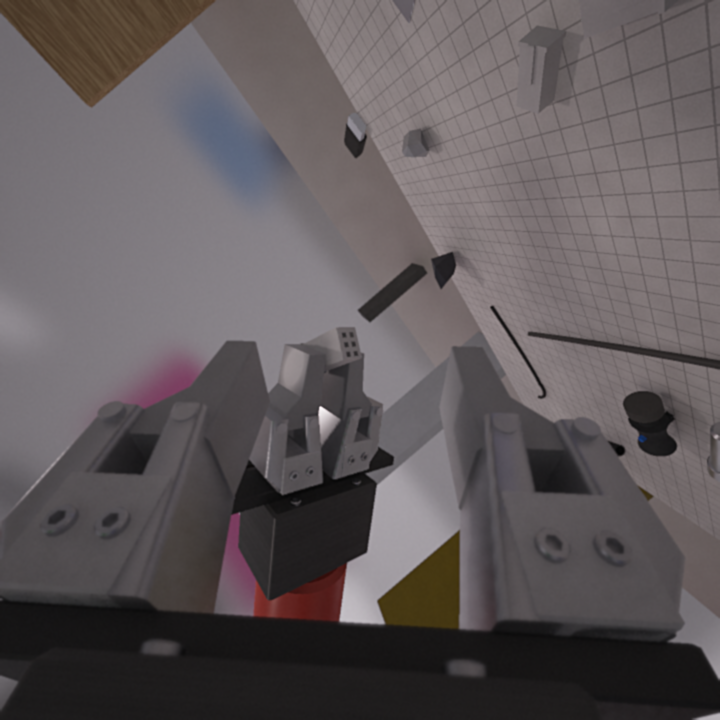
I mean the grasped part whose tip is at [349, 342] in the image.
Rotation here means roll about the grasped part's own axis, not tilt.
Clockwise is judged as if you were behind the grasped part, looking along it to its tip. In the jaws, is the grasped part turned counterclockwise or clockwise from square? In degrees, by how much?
4° clockwise
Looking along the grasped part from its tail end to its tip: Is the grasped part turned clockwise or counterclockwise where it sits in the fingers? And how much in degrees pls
4° clockwise
